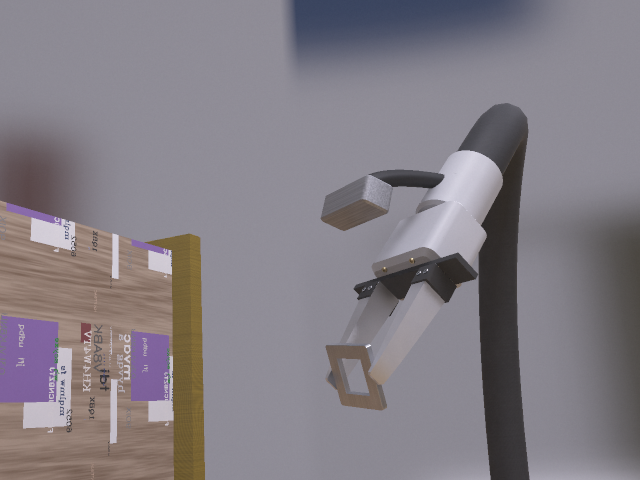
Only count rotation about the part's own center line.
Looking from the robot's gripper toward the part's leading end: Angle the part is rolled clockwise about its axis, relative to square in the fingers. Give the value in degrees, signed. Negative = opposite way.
-8
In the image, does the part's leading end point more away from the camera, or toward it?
toward
